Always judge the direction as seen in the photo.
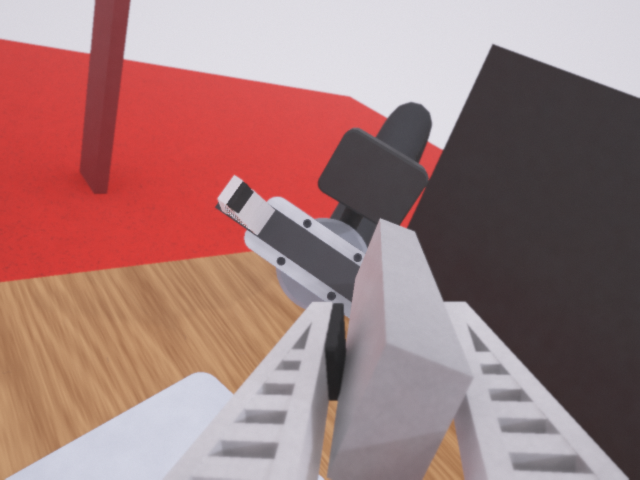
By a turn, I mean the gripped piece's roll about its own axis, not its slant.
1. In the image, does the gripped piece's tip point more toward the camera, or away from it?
Away
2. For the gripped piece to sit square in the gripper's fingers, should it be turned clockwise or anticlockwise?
Anticlockwise
